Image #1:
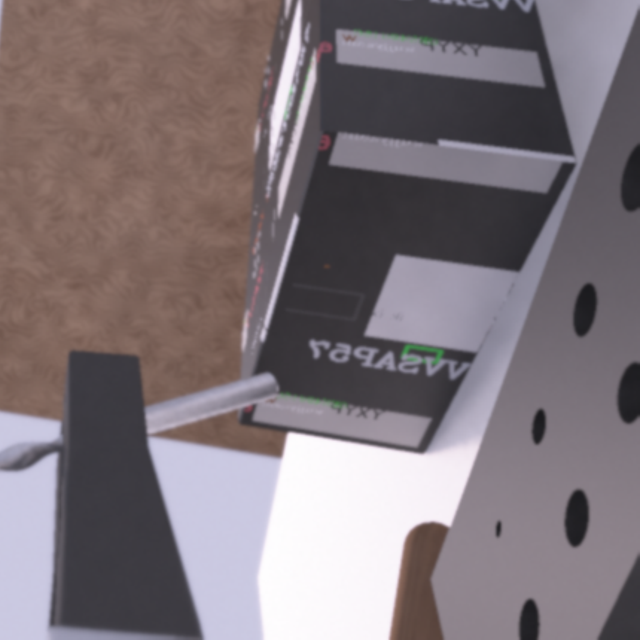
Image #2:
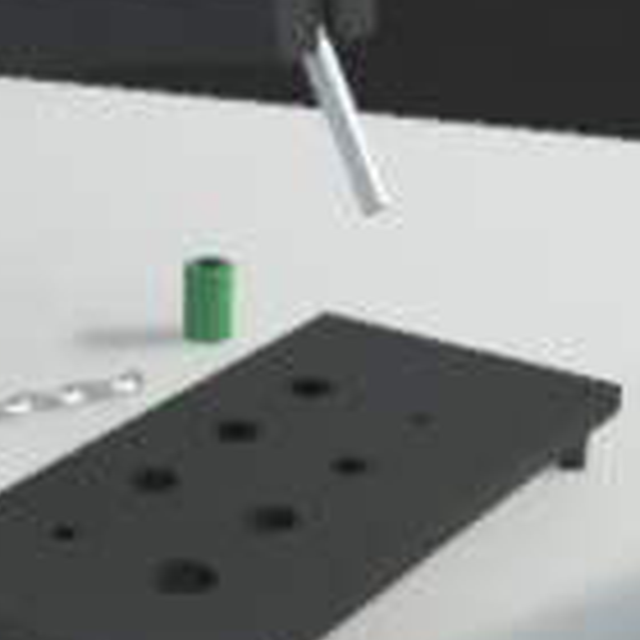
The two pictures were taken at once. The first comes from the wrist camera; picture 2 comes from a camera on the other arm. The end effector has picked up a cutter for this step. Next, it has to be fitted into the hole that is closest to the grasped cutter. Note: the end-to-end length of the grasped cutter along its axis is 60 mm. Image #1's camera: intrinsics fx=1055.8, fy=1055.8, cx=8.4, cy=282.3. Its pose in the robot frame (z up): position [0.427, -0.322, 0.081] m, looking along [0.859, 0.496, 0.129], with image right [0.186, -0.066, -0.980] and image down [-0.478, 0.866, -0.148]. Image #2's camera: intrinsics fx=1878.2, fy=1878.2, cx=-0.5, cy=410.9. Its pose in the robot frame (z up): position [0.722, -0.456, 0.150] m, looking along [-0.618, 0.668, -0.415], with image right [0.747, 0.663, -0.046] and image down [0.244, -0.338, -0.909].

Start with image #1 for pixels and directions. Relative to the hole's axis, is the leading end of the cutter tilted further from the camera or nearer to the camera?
Further

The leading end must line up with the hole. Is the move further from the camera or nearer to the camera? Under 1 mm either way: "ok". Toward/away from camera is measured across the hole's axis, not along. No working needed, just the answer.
Nearer

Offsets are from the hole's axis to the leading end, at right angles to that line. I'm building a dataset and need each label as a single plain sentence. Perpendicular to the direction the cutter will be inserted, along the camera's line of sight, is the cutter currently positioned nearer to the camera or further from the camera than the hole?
It is positioned further from the camera.

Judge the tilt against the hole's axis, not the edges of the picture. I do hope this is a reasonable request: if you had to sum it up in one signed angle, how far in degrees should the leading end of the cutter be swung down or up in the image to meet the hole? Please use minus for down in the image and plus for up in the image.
-22°

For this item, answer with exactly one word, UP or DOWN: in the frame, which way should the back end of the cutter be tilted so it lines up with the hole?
UP
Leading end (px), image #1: (272, 384)
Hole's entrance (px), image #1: (538, 426)
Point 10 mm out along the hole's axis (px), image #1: (475, 416)
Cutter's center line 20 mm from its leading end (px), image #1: (168, 414)
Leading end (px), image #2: (377, 211)
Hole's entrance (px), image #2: (349, 466)
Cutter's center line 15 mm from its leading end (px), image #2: (341, 119)
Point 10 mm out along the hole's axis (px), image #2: (351, 409)
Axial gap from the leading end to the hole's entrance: 42.7 mm
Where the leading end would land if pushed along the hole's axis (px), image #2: (367, 466)
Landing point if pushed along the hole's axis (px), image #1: (532, 425)

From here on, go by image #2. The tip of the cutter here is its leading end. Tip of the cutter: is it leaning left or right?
Right.

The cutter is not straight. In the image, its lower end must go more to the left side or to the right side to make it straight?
left
